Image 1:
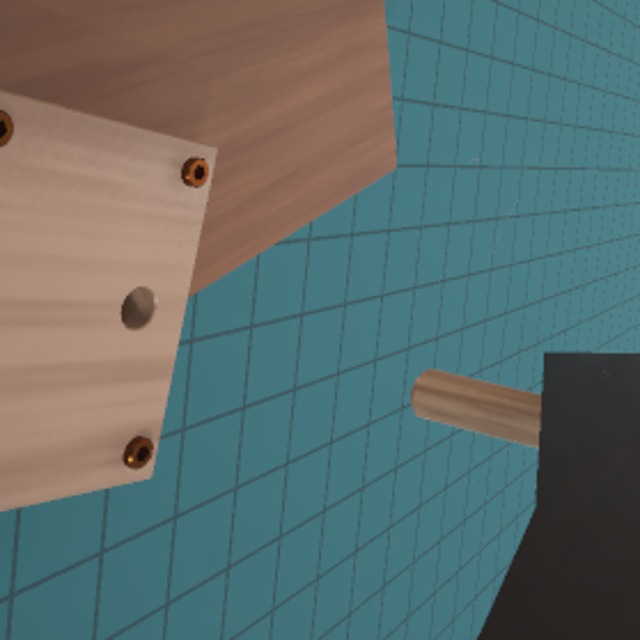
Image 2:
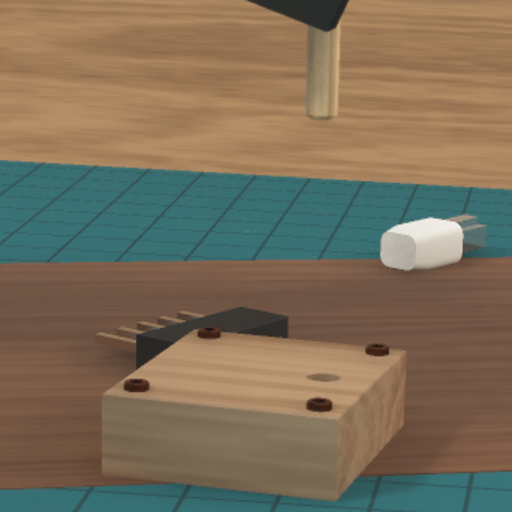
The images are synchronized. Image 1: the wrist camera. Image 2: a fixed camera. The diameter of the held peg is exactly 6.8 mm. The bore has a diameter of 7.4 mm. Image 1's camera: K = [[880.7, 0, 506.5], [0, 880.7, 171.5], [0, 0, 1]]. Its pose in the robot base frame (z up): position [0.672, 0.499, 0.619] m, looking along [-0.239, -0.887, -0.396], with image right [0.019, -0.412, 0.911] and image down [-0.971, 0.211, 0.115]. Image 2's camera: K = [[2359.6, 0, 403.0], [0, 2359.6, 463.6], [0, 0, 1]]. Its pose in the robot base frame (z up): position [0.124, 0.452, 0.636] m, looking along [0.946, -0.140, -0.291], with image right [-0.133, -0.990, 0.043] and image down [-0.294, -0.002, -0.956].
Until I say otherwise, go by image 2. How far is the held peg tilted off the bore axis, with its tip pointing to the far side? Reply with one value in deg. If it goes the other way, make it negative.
0
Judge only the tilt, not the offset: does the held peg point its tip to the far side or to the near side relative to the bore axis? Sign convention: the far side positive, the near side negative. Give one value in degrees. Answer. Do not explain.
0
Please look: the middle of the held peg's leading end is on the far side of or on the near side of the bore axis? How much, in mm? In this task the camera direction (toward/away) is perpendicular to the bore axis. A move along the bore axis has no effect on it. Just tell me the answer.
1.4 mm to the near side
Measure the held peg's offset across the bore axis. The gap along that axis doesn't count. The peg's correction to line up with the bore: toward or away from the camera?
Away
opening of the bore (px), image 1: (139, 308)
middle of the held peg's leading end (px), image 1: (418, 391)
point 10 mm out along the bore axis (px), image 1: (184, 319)
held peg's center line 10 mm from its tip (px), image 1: (482, 406)
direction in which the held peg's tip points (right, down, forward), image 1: [-0.91, -0.12, 0.40]
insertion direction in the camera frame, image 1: [-0.91, -0.12, 0.40]
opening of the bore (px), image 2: (323, 376)
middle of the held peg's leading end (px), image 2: (321, 118)
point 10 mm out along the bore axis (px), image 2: (325, 331)
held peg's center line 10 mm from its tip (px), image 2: (322, 70)
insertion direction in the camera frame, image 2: [-0.04, 0.96, 0.29]
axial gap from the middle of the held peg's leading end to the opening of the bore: 55.7 mm
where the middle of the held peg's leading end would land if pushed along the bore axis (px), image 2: (312, 378)
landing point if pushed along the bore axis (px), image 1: (128, 319)
